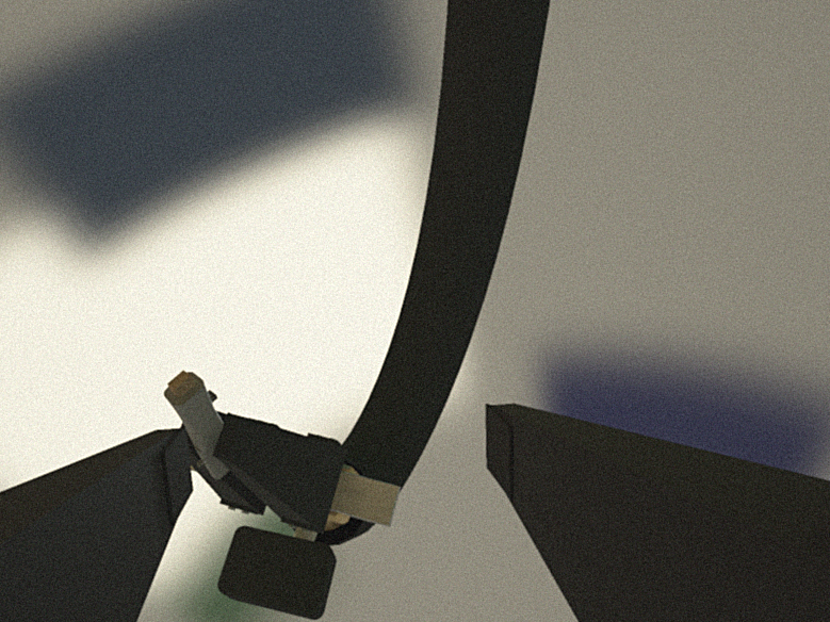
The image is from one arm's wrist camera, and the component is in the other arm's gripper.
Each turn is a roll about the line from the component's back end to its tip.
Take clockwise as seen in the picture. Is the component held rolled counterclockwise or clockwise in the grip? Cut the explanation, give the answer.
Clockwise
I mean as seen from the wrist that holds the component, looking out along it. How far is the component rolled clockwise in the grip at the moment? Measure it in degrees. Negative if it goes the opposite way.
-22
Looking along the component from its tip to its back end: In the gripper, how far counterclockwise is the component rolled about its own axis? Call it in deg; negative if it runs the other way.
-22
